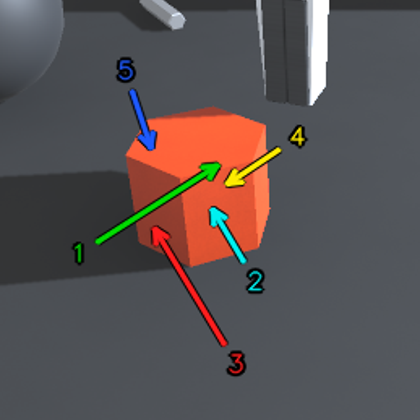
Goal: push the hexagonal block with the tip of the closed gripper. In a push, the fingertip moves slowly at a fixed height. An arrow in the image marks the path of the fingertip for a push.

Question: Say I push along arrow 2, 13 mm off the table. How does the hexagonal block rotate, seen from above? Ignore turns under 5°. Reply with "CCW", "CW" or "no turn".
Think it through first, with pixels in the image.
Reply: The push goes from (243, 261) to (212, 209).
In the image, it goes mostly up.
The center of mass is at (202, 183). Projected to the push's height, it's at (203, 192).
The push's line passes through the center of mass.
Pushing up, through the center of mass, slides it with almost no turn.
Answer: no turn
